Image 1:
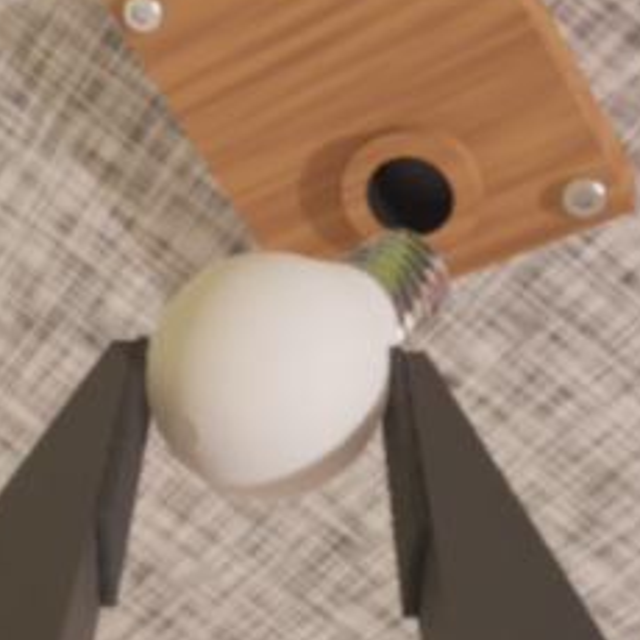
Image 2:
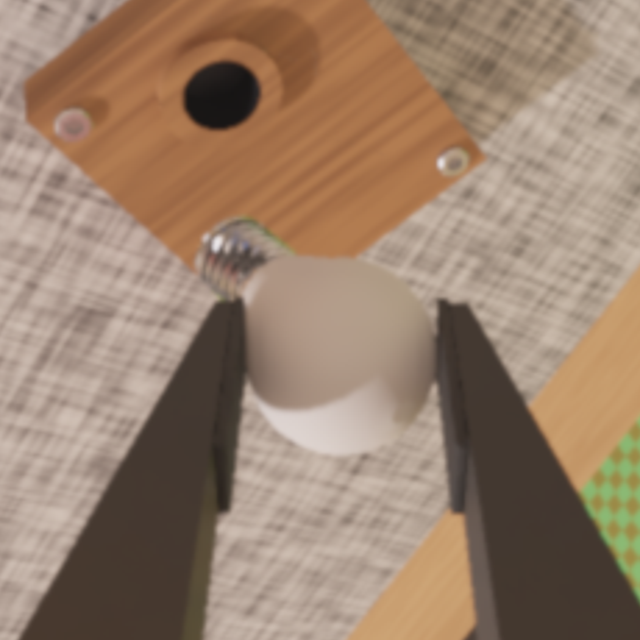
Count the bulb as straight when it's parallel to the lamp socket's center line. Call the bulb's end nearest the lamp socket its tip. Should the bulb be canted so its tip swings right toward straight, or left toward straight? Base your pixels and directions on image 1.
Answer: Left
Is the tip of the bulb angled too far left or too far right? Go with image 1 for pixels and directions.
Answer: Too far right
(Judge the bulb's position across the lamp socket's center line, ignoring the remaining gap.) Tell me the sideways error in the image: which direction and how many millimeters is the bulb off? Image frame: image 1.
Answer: Right, 3.7 mm
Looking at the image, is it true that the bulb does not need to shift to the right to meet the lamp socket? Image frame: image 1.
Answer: Yes
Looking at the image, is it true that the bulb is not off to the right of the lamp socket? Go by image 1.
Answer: No
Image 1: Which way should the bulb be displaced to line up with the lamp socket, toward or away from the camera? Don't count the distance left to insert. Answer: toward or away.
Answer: away
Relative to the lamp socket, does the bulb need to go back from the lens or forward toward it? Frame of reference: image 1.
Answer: Back from the lens, 7.8 mm.
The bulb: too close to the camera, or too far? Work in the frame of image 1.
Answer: Too close
